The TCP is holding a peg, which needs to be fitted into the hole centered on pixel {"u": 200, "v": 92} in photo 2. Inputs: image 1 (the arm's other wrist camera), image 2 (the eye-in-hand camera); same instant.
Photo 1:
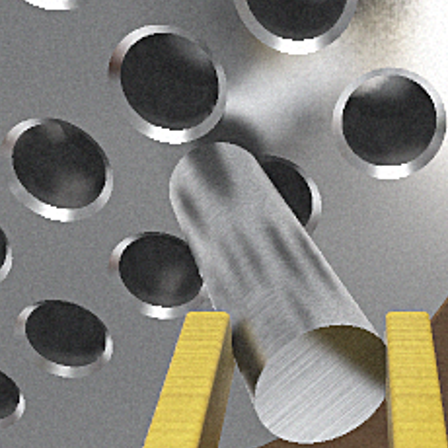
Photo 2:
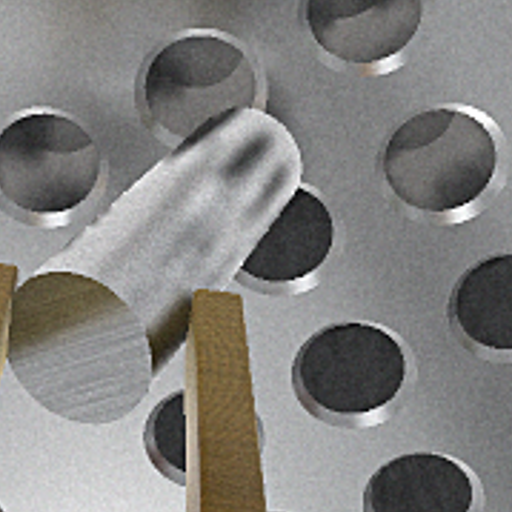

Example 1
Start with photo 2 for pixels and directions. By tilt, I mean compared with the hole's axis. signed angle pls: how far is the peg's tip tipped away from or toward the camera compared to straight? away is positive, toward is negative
+5°

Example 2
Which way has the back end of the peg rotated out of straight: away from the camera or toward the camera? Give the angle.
Toward the camera, 5°

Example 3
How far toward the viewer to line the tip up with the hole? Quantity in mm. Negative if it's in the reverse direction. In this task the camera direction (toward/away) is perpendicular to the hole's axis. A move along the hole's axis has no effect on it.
11

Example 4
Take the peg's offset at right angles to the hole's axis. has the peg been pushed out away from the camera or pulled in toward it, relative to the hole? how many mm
pushed out away from the camera, 11 mm

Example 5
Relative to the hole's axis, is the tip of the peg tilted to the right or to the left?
right

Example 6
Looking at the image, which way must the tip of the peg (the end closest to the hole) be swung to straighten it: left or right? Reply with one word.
left

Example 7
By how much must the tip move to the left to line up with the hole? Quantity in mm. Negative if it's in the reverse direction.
7

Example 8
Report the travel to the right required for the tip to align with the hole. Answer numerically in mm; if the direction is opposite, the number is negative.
-7
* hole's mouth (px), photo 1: x=267, y=205
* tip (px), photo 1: x=217, y=188
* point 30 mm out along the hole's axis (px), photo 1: x=252, y=273
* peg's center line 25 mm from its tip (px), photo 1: x=246, y=241
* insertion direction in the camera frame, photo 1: [0.00, -0.56, 0.83]
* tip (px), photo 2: x=245, y=161
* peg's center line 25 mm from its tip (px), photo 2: x=198, y=213
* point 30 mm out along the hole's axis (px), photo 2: x=204, y=153
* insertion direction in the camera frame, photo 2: [0.05, -0.28, 0.96]
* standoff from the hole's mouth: 10 mm
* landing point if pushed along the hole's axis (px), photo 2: x=242, y=141
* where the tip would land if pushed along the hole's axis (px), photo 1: x=224, y=170

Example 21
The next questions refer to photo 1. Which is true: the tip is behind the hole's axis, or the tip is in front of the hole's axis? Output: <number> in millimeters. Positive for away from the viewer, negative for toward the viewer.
-5

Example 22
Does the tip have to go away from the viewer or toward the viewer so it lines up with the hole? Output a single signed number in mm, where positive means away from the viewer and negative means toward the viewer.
5
